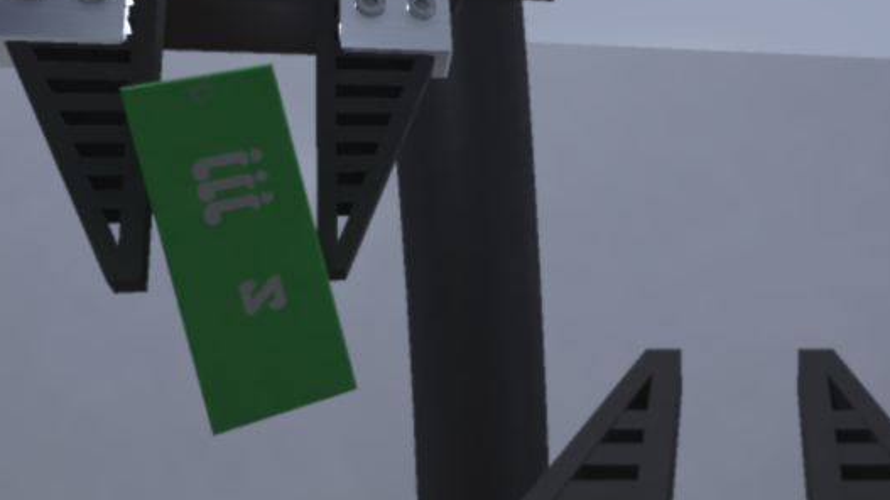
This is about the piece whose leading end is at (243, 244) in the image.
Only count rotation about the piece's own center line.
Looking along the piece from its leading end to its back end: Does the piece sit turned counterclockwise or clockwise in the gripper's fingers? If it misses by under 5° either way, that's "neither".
Counterclockwise
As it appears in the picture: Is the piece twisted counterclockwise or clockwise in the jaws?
Counterclockwise
